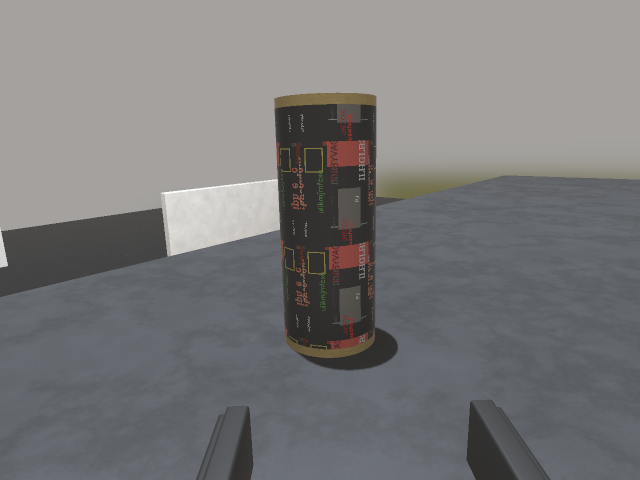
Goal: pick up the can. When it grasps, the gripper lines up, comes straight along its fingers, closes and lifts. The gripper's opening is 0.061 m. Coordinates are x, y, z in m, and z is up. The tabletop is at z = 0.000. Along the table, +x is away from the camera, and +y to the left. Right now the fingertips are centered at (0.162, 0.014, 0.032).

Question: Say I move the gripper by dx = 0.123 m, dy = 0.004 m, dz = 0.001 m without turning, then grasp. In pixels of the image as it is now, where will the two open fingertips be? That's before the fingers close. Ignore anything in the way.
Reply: (279, 287) and (387, 284)

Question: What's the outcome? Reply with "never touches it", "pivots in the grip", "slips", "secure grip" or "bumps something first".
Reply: secure grip

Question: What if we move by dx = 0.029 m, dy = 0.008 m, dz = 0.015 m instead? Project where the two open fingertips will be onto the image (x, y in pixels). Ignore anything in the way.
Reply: (239, 340) and (417, 336)

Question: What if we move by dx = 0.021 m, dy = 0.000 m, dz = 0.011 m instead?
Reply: (259, 362) and (448, 357)
